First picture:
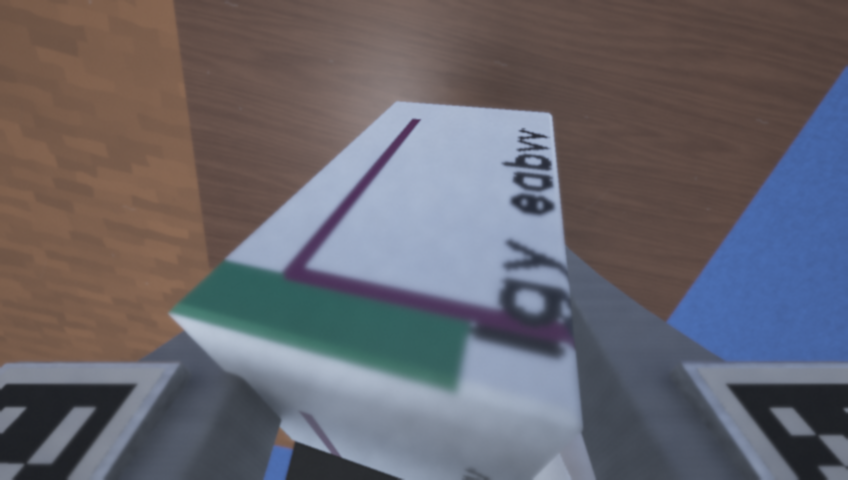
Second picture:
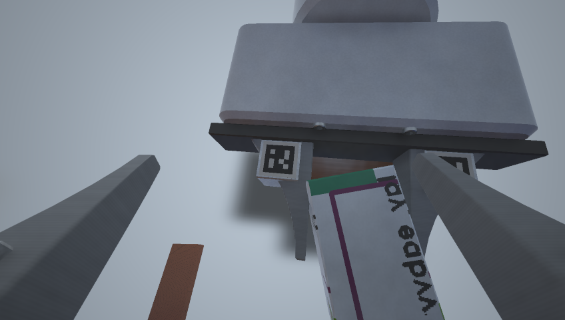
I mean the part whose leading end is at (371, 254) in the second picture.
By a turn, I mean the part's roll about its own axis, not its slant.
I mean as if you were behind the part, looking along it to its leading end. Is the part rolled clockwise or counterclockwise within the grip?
Clockwise

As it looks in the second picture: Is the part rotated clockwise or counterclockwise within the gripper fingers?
Counterclockwise
